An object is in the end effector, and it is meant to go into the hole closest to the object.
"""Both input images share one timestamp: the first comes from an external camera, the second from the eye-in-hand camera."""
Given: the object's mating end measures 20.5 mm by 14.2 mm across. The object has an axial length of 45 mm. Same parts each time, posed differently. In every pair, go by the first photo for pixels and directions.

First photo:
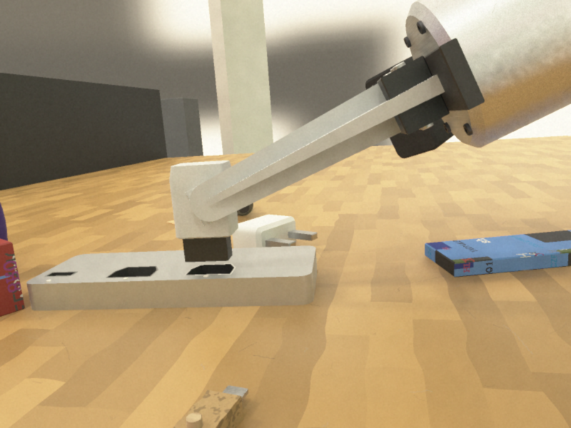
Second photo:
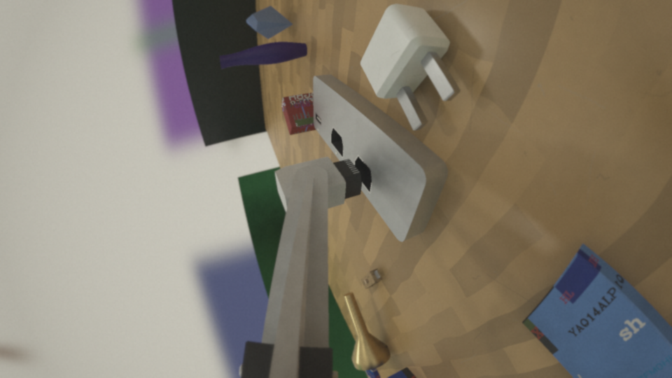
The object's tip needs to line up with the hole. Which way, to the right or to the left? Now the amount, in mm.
0.0 mm
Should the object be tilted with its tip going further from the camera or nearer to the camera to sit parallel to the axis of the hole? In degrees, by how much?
0°
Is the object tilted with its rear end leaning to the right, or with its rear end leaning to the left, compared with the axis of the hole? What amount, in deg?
0°
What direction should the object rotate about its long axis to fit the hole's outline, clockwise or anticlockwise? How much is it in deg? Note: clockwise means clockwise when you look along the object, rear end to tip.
0°
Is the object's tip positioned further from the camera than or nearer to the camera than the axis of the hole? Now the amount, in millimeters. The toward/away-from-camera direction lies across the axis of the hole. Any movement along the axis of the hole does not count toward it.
0.0 mm
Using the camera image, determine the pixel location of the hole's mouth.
(212, 269)
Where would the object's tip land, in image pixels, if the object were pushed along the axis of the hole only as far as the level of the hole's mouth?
(212, 269)

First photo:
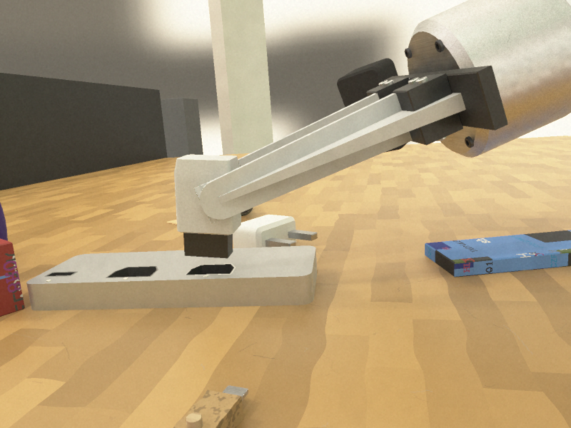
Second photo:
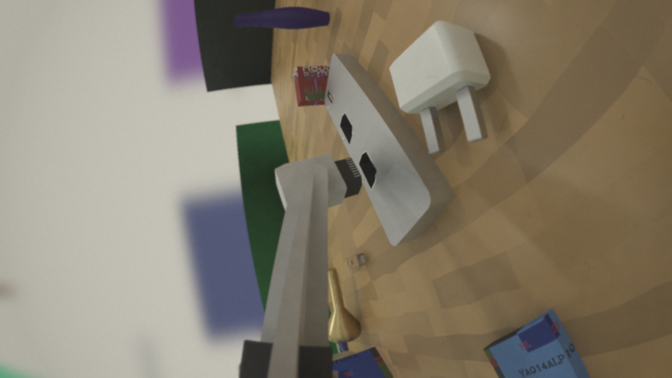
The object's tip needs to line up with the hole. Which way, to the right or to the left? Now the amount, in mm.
Left, 0.3 mm
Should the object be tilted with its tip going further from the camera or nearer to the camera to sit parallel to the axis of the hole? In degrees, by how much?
Nearer, 4°
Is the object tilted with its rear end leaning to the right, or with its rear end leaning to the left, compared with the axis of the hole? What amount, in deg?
Right, 4°
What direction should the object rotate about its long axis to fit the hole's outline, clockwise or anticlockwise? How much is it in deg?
Anticlockwise, 2°
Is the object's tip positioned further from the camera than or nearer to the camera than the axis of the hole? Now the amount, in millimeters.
Nearer, 2.1 mm
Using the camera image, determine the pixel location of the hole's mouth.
(212, 269)
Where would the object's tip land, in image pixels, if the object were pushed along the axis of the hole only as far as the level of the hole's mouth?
(212, 270)

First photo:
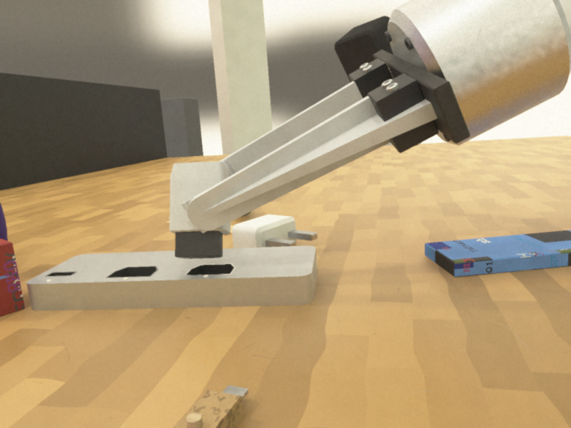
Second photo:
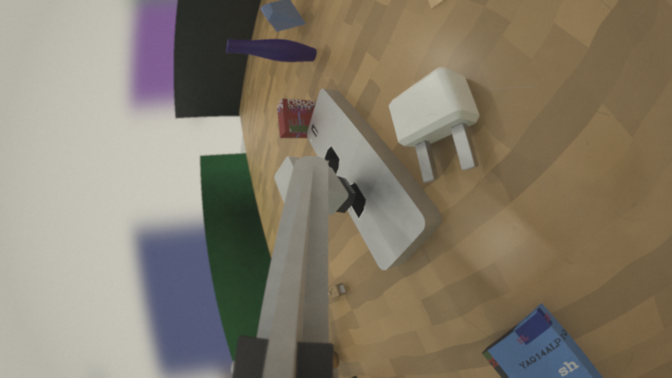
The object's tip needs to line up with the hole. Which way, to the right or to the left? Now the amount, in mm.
Right, 4.7 mm
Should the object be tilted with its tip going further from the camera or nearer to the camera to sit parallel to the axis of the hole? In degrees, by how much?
Further, 20°
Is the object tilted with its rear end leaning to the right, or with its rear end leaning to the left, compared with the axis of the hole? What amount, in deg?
Right, 6°
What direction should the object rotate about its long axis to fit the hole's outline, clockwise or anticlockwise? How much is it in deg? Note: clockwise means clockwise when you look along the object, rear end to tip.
Clockwise, 2°
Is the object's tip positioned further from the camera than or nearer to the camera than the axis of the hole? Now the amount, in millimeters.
Further, 1.7 mm
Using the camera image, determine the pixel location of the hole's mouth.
(212, 269)
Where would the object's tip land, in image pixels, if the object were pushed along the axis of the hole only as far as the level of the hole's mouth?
(202, 269)
